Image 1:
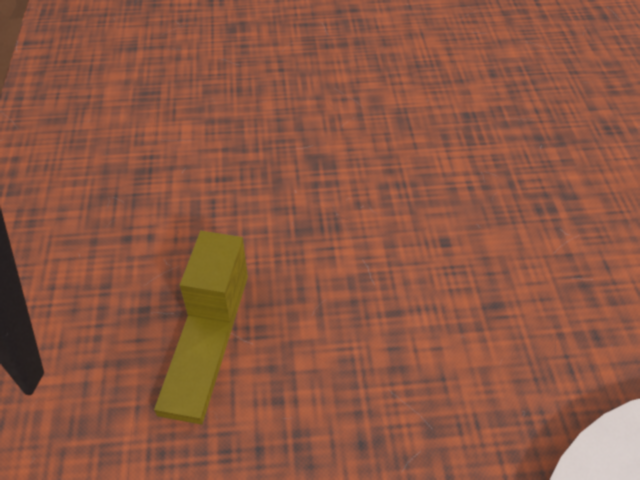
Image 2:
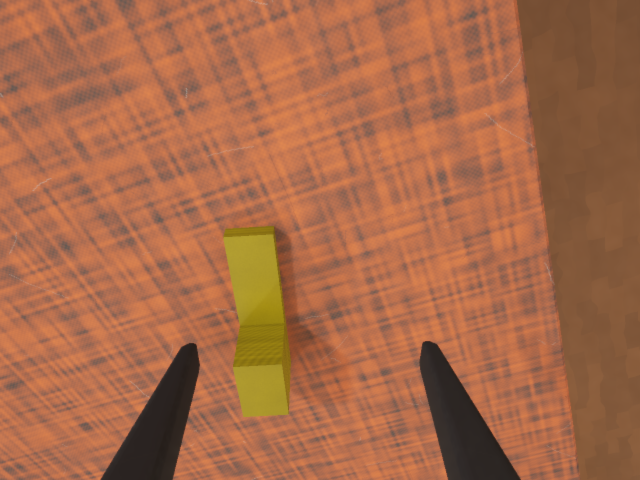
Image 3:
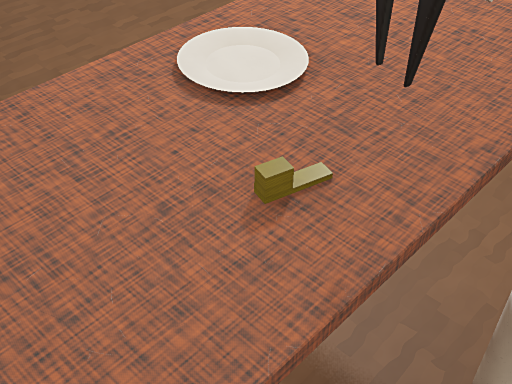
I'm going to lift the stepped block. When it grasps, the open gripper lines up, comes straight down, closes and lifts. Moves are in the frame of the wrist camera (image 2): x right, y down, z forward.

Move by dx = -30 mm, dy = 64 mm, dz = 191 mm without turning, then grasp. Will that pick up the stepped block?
Yes

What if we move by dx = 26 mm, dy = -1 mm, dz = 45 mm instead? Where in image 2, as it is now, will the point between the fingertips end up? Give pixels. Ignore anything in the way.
[393, 319]

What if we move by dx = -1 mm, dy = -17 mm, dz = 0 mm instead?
[304, 281]
